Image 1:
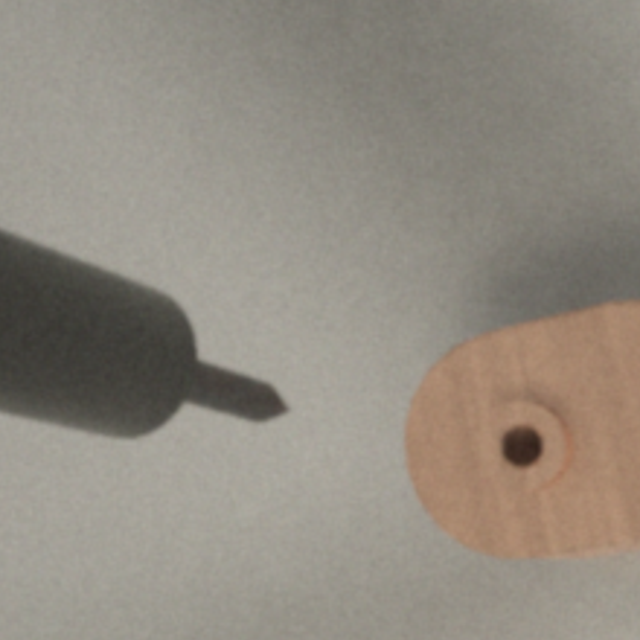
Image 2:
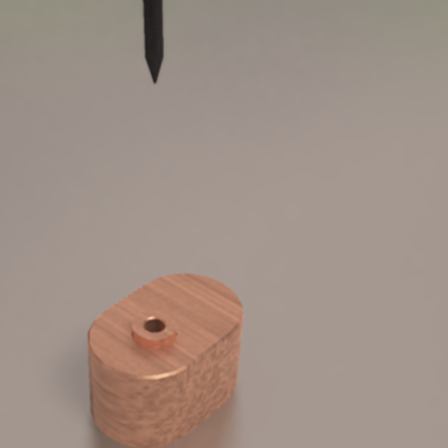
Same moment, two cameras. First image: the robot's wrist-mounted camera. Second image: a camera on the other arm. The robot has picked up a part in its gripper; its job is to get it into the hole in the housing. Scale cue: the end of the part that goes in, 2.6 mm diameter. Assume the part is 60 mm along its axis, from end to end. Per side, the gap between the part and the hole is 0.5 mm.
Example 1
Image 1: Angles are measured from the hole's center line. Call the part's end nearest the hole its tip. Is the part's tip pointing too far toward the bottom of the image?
Yes
